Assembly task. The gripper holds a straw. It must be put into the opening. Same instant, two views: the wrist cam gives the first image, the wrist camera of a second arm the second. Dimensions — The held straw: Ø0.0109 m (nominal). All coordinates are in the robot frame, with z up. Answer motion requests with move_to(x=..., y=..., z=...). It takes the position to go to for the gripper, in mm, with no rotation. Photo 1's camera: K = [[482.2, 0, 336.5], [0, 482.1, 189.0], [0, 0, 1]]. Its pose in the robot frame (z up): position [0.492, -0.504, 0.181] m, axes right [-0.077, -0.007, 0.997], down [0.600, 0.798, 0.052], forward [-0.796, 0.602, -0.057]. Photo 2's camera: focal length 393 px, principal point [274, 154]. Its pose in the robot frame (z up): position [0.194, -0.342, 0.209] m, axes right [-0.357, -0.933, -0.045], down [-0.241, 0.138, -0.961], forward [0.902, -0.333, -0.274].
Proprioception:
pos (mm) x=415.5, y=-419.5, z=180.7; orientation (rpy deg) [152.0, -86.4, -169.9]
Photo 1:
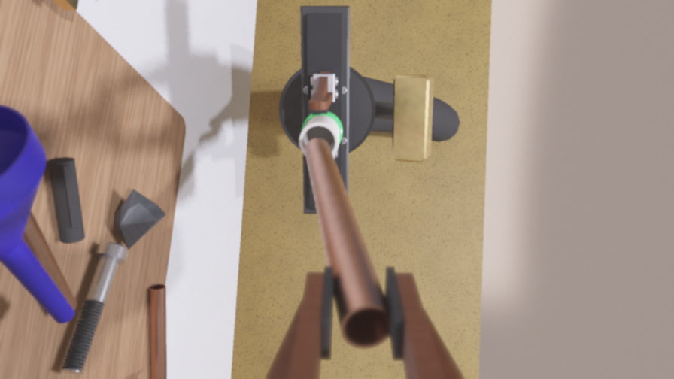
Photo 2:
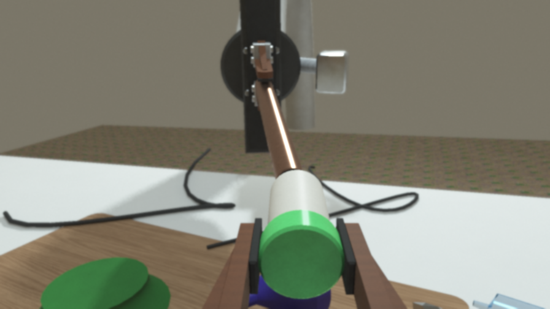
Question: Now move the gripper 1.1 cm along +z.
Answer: move_to(x=415.5, y=-419.5, z=191.7)

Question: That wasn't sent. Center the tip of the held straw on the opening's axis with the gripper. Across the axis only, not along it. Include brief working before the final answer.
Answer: Now at x=415.5, y=-419.5, z=180.7
Move by x=-0.6, y=-1.6, z=-0.2
x: 415.5 - 0.6 = 414.9
y: -419.5 - 1.6 = -421.1
z: 180.7 - 0.2 = 180.5
So: move_to(x=414.9, y=-421.1, z=180.5)
